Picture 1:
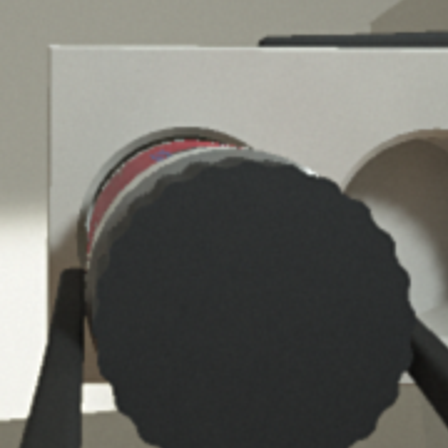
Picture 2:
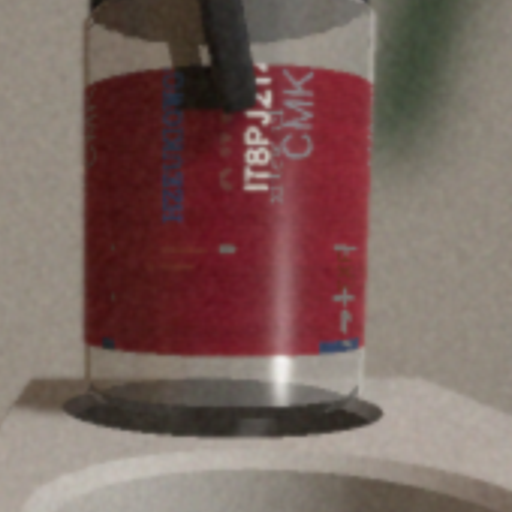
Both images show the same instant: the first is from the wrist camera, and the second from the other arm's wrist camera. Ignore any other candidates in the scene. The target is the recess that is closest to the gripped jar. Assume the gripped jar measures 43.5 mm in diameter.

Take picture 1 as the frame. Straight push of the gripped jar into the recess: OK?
Yes. It's lined up and straight, so guide it straight in.
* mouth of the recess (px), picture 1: [187, 237]
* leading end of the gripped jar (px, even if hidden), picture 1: [185, 237]
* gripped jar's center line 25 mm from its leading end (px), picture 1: [202, 257]
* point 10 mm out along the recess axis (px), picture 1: [193, 244]
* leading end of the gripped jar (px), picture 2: [220, 395]
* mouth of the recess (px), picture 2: [219, 405]
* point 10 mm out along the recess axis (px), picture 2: [220, 342]
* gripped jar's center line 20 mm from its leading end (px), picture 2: [222, 269]
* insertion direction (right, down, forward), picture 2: [0.00, 0.99, 0.12]
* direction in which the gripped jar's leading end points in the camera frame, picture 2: [0.00, 0.99, 0.12]
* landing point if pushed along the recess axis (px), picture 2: [220, 405]
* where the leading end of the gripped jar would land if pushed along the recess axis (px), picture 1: [185, 236]
